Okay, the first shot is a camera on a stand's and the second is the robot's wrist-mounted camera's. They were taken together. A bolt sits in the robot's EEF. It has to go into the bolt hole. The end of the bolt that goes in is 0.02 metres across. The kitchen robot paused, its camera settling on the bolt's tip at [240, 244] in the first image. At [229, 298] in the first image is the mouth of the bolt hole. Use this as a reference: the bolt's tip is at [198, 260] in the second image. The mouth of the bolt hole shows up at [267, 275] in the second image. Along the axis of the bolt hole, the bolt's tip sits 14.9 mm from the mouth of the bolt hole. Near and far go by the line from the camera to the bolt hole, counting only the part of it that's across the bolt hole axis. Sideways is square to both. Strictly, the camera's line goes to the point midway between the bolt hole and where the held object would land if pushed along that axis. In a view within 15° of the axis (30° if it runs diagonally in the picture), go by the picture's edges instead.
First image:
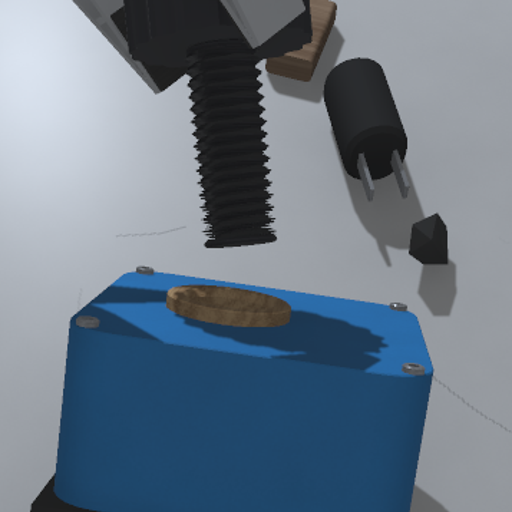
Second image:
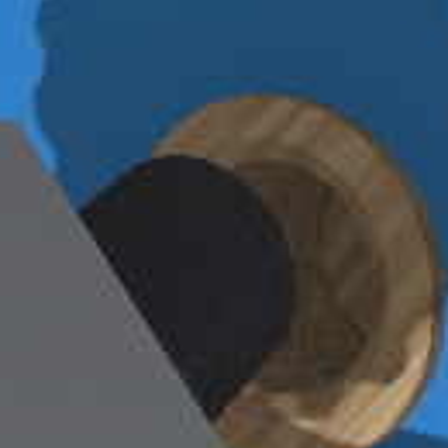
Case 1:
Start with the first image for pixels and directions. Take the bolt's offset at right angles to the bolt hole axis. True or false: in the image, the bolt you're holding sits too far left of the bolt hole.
False

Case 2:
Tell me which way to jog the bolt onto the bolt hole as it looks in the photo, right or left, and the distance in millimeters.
Left, 1.1 millimeters

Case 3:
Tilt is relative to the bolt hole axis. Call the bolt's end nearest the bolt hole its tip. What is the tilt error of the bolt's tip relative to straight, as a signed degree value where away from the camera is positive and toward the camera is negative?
-11°

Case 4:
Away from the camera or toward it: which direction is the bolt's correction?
Away from the camera.
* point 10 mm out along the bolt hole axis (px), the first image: [234, 261]
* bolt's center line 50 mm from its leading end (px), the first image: [222, 52]
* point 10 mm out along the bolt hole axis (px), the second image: [219, 283]
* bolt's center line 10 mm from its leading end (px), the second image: [151, 304]
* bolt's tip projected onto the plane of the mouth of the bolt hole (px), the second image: [270, 250]
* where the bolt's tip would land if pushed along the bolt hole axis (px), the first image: [233, 300]
